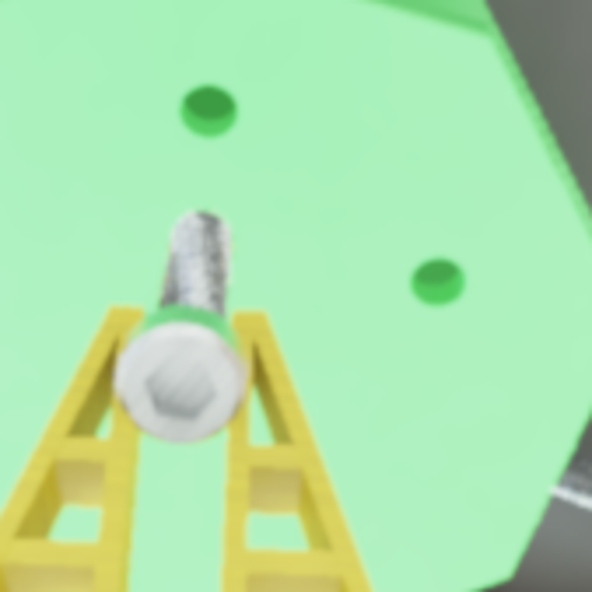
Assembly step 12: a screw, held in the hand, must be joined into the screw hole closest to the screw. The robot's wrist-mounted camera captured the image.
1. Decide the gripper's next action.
Tilt the screw's rear end 11.5° away from the camera, pivoting on its tip. Move the screw 0.6 mm left and 3.6 mm towards the camera. Then push it straight in.
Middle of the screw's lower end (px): (202, 237)
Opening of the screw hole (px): (208, 111)
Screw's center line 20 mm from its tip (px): (191, 313)
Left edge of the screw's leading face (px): (172, 233)
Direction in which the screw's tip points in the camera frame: [0.03, -0.21, 0.98]
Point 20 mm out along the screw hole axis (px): (199, 198)
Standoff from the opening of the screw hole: 20.9 mm
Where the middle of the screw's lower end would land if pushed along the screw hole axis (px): (211, 141)
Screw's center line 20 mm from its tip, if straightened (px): (190, 357)
